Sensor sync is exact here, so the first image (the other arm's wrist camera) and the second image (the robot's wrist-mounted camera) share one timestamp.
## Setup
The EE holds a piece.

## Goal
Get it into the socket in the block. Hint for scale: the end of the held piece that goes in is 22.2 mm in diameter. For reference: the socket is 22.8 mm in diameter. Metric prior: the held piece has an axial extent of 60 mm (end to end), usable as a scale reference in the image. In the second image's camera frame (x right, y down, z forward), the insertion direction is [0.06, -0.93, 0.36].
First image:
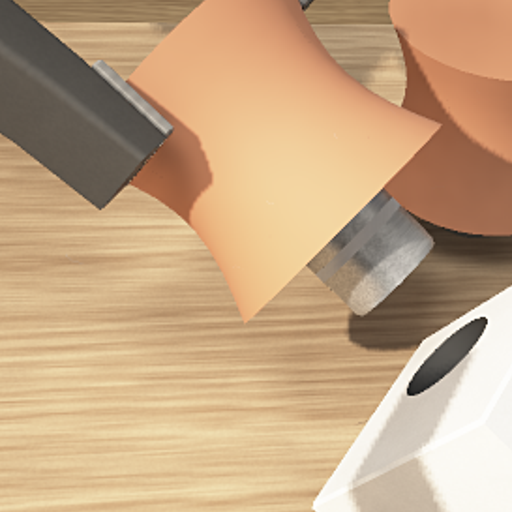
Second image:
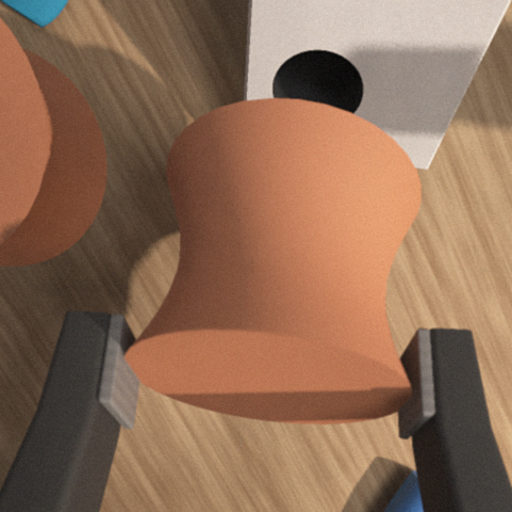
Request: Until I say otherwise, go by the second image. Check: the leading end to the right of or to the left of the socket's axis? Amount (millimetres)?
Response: 3.4 mm left
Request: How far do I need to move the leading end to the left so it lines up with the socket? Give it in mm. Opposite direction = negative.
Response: -3.4
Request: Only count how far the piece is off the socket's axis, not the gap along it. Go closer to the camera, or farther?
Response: Farther.
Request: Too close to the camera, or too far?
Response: Too close.
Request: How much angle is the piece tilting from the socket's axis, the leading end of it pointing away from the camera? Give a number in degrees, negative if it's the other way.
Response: -3
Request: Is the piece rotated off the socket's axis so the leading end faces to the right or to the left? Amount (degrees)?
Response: 3° right
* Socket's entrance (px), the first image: [446, 356]
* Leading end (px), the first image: [397, 279]
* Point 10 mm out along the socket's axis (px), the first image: [413, 322]
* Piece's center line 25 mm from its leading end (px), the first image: [310, 191]
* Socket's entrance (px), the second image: [317, 92]
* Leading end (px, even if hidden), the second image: [300, 142]
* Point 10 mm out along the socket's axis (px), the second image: [315, 122]
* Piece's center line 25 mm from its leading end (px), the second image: [288, 234]
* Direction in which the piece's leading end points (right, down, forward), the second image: [0.11, -0.95, 0.30]
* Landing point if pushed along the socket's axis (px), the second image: [304, 84]
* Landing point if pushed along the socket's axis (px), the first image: [458, 342]
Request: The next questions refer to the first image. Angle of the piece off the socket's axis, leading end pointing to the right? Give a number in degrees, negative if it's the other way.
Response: 1
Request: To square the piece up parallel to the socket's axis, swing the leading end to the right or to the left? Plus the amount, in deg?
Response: 1° left
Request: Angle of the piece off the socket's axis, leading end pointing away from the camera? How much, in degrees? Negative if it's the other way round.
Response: -4
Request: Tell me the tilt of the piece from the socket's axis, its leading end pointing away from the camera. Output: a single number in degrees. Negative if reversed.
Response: -4
